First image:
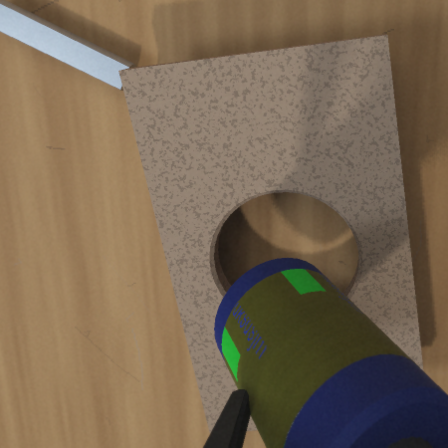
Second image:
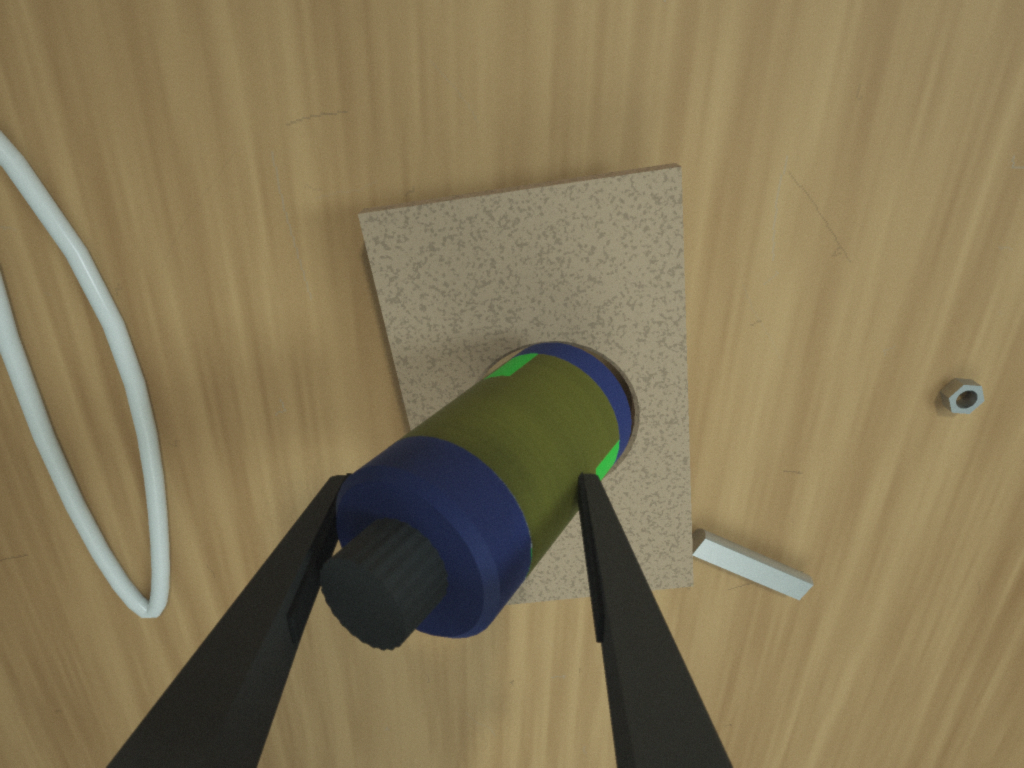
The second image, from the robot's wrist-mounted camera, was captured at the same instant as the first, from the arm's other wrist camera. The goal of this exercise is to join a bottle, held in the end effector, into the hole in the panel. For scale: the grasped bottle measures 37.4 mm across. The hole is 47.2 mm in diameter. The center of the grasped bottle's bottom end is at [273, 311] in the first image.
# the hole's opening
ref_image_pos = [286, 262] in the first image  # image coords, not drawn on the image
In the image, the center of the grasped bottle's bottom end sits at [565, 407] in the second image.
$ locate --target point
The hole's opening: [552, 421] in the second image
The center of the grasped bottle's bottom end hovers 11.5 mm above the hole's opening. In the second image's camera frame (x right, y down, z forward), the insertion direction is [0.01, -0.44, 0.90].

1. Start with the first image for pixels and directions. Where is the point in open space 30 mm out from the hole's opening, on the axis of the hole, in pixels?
[272, 315]
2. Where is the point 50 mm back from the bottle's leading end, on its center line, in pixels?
[353, 421]
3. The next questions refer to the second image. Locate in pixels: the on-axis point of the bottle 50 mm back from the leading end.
[457, 511]
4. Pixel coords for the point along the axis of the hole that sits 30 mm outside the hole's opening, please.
[557, 482]
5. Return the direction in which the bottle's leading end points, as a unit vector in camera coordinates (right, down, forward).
[0.50, -0.39, 0.77]
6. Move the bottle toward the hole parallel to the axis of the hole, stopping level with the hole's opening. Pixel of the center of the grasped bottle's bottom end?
[563, 387]
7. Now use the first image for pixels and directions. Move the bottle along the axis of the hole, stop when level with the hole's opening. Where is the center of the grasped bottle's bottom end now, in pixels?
[278, 292]
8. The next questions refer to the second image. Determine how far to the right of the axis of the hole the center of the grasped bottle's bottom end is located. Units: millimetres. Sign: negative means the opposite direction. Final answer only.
4
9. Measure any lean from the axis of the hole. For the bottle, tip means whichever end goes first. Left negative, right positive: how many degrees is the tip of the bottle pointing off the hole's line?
29.1°
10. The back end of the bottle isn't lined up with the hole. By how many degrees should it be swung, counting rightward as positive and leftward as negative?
+29.1°
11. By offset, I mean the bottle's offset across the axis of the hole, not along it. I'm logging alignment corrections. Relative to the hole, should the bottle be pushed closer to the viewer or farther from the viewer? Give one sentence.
It should be pushed farther from the viewer.
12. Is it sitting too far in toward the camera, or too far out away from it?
Too far in toward the camera
